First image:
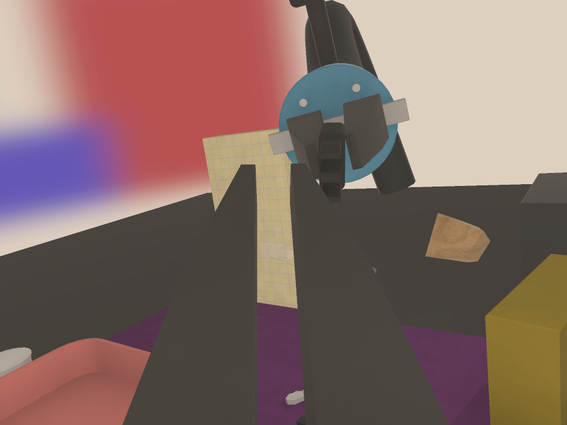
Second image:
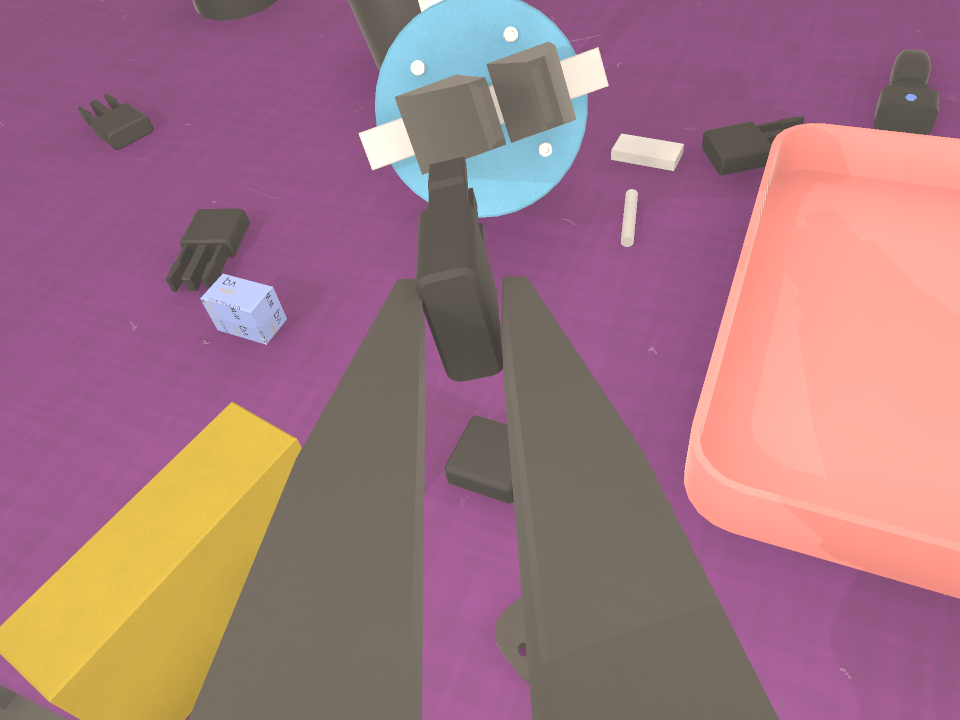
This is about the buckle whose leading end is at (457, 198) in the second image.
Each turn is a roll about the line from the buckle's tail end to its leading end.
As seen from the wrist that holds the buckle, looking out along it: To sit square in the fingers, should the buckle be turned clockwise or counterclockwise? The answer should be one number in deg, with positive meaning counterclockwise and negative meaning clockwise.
-13.8
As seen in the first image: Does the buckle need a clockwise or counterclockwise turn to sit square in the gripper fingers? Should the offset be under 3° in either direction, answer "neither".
counterclockwise
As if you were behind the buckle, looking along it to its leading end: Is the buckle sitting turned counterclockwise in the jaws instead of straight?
yes
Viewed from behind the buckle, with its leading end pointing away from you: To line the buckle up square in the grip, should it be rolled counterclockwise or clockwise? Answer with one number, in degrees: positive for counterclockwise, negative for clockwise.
-13.8
